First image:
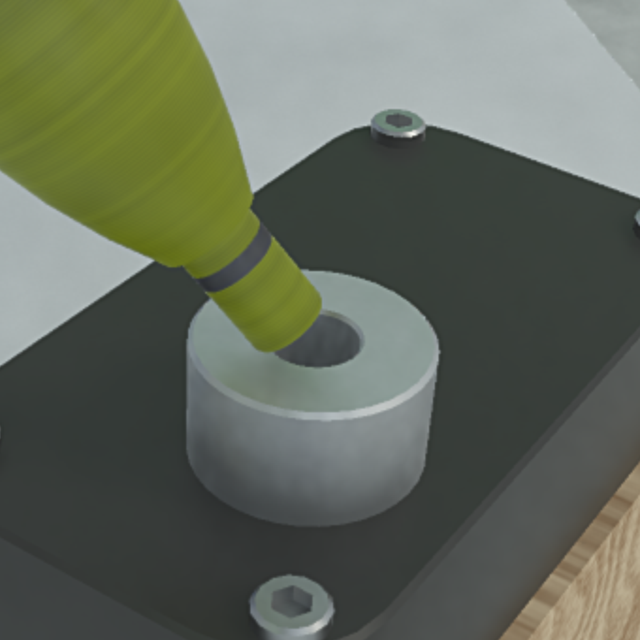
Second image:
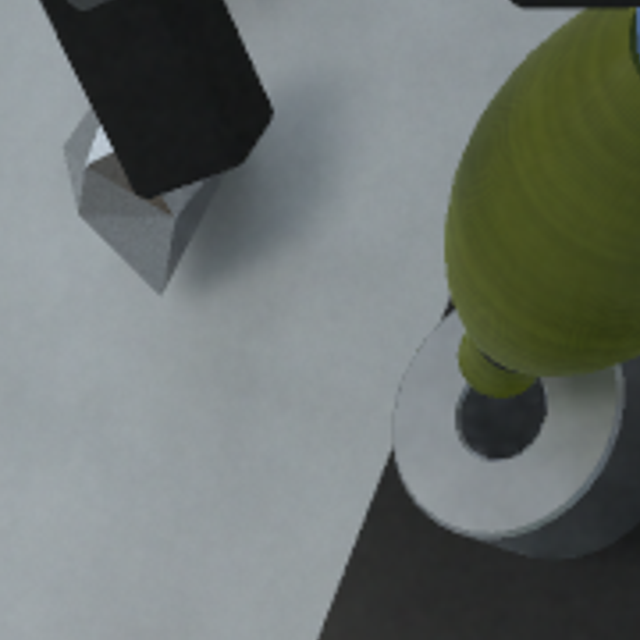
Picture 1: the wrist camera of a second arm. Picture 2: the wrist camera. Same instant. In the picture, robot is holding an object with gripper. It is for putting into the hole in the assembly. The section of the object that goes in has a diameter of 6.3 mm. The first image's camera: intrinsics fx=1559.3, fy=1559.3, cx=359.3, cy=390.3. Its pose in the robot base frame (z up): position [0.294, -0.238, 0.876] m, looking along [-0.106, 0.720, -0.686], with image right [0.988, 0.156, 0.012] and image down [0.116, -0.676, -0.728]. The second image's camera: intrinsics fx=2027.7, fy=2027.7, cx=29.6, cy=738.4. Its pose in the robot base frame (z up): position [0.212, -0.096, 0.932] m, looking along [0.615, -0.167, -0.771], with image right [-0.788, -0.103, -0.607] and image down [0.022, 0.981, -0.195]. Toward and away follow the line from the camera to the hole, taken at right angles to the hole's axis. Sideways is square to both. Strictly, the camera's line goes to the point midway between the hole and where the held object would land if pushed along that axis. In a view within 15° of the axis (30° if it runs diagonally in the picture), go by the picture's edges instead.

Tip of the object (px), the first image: (289, 323)
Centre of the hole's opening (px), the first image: (314, 337)
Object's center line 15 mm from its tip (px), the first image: (161, 173)
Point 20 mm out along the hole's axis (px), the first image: (330, 102)
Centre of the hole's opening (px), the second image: (500, 411)
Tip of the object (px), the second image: (499, 358)
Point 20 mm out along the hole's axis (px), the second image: (361, 350)
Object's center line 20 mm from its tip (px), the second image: (564, 259)
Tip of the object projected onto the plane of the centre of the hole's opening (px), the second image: (519, 367)
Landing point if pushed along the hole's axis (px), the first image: (287, 357)
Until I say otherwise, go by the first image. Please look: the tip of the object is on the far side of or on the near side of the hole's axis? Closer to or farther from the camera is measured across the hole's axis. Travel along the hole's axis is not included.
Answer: Near side
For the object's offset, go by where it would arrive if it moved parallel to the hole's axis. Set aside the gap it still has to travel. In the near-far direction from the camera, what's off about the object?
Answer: It's too near the camera.
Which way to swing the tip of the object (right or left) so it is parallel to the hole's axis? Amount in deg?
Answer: 39 deg left
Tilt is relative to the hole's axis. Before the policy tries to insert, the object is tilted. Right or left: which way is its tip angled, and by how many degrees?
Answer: Right, 39 degrees
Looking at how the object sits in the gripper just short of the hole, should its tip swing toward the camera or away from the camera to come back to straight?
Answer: Its tip should swing 3° away from the camera.
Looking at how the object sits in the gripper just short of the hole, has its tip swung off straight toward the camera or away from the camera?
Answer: Its tip has swung 3° toward the camera.
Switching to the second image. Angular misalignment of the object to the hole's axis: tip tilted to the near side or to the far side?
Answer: Far side
